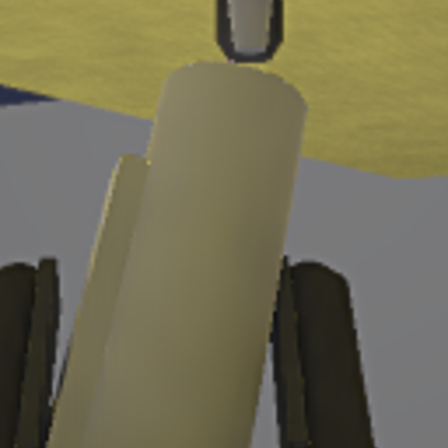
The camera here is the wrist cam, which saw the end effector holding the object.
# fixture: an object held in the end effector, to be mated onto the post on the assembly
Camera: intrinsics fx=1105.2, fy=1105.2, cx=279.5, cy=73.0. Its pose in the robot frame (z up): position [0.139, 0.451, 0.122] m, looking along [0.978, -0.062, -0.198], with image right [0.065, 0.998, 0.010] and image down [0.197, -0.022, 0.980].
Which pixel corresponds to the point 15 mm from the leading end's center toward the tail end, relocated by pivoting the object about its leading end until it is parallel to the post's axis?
(235, 264)
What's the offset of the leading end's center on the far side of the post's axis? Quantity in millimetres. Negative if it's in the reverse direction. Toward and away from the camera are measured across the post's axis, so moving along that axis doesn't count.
-0.1
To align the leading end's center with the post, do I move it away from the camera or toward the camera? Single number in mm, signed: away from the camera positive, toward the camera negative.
0.1
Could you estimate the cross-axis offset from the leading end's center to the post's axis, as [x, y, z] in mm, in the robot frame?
[0.3, 1.3, 0.0]
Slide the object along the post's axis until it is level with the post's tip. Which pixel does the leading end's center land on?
(235, 50)
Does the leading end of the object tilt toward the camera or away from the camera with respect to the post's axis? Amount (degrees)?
18° away
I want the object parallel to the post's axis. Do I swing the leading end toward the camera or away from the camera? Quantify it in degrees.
18° toward
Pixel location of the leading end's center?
(235, 97)
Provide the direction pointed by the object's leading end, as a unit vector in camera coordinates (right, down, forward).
[0.16, -0.85, 0.50]
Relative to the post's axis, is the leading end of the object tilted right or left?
Right
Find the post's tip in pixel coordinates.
(250, 50)
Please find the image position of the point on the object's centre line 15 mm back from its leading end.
(203, 251)
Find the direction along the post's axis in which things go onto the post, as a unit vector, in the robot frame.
[0.00, 0.00, -1.00]
